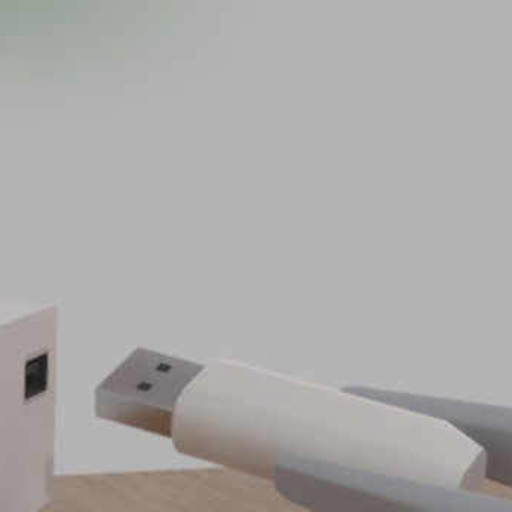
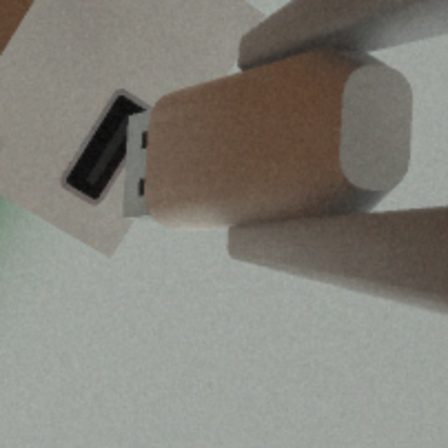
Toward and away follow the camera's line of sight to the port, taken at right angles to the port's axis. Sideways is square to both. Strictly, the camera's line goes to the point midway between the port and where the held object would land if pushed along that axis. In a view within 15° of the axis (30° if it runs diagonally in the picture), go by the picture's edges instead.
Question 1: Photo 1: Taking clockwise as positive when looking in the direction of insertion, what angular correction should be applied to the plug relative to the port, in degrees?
24°
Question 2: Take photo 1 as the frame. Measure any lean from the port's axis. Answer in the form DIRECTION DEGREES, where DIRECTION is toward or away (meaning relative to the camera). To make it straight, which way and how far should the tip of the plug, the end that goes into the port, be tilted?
toward 13
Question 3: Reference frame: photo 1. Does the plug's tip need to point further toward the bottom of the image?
Yes
